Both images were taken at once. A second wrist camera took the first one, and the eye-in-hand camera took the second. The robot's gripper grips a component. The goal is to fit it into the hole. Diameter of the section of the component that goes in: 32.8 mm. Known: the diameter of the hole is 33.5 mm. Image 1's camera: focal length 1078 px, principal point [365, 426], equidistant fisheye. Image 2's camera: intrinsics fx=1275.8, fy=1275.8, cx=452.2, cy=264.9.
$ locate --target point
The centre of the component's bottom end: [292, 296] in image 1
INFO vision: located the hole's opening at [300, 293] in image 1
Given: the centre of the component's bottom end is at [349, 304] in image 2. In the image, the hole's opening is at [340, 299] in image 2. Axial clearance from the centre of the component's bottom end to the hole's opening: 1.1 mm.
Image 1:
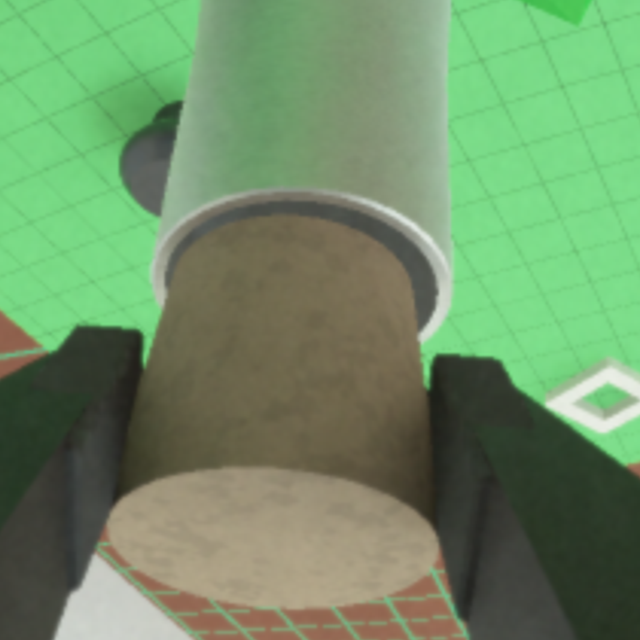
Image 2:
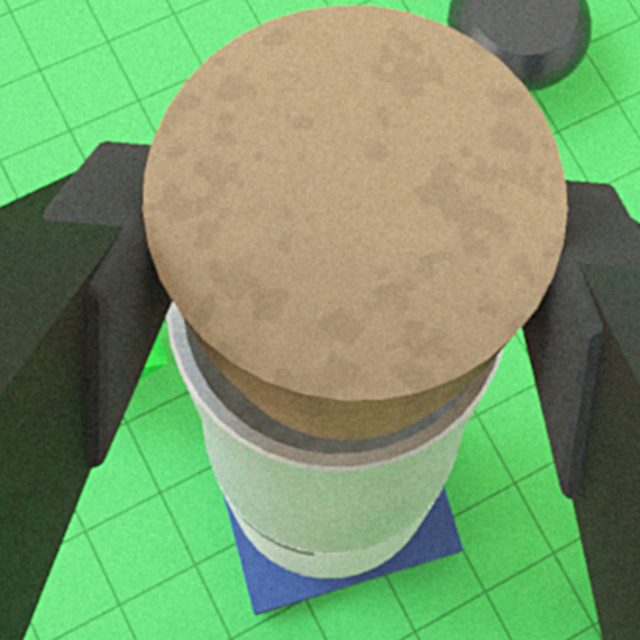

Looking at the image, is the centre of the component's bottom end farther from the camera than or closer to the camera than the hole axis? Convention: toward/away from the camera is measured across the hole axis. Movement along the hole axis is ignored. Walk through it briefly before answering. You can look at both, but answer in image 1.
Image 1: leading end at [292, 296], hole at [300, 293]
Image 2: leading end at [349, 304], hole at [340, 299]
Let g be the gap along the axis, d the offset away from image 1's camera, and s the offset to the right in image 1
s ≈ -1.0 mm
In image 1 it looks 0.4 mm out along the axis: 0.79 g + 0.61 d = 0.4
In image 2 it looks -0.5 mm out along the axis: 0.28 g + 0.96 d + 0.02 s = -0.5
Solving: g = 1.2 mm, d = -0.8 mm
Answer: closer
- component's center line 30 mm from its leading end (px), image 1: [274, 520]
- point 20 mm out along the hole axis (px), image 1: [290, 435]
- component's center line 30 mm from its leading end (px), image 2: [357, 206]
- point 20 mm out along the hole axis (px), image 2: [343, 238]
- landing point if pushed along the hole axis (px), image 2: [349, 307]
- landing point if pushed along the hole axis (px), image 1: [292, 289]
